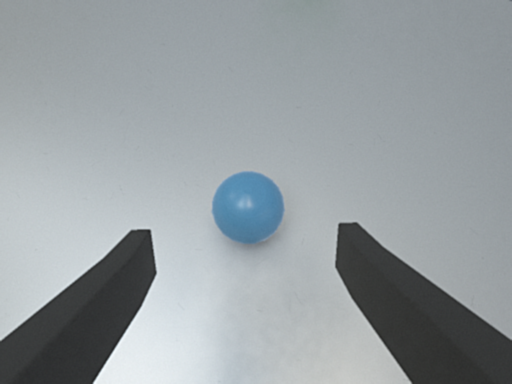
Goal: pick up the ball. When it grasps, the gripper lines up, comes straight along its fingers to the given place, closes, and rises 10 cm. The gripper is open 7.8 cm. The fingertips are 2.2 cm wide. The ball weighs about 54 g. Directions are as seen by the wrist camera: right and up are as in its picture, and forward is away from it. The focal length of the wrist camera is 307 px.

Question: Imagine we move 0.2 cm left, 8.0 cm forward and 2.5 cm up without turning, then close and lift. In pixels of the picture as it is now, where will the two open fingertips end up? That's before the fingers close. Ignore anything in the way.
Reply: [190, 192] and [303, 189]

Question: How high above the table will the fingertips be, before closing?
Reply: 5.5 cm

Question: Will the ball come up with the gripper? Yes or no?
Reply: No

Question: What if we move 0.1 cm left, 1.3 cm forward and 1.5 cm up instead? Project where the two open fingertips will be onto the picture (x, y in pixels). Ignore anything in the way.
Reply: [161, 215] and [327, 210]

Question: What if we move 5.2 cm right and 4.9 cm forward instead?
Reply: [271, 235] and [402, 231]

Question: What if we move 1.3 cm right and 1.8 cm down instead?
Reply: [184, 295] and [366, 288]

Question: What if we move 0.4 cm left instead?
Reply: [145, 252] and [327, 246]

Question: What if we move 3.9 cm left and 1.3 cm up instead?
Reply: [61, 220] and [245, 215]

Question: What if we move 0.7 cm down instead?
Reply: [154, 269] and [336, 262]
